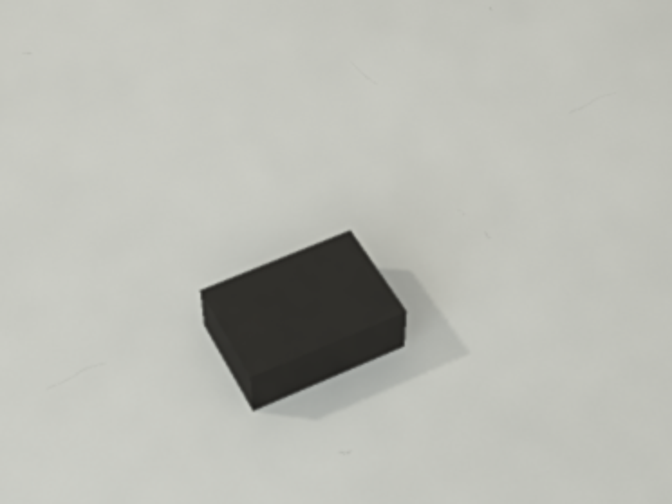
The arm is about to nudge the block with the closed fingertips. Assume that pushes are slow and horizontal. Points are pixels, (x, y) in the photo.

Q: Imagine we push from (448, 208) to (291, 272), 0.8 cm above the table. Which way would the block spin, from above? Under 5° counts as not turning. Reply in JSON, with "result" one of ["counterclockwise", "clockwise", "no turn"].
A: {"result": "counterclockwise"}
